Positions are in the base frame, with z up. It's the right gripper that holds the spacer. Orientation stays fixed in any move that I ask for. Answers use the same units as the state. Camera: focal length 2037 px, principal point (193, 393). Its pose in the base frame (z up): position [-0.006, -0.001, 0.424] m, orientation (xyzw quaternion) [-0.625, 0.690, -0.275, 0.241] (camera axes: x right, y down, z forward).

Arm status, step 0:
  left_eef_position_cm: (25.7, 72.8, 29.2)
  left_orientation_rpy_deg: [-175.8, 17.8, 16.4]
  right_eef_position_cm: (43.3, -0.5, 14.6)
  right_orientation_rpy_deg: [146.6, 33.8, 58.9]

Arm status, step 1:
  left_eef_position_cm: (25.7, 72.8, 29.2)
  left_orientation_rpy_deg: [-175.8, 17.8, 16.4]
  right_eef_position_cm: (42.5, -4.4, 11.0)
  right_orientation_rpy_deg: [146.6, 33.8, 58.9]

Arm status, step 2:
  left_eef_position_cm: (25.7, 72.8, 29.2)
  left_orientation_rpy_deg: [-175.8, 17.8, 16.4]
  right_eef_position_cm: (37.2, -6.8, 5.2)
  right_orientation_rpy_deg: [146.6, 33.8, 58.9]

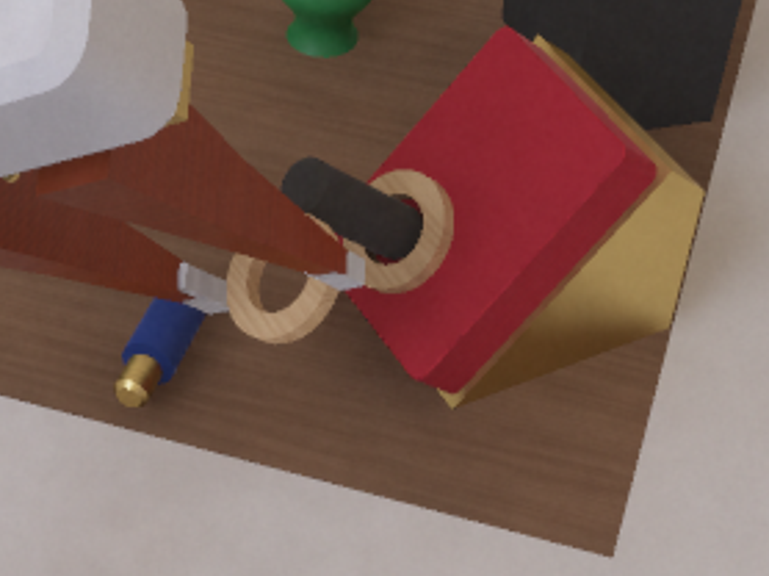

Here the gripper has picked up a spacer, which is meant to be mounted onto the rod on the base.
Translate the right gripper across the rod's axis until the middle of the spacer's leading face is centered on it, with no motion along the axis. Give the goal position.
(39.6, -7.2, 6.5)
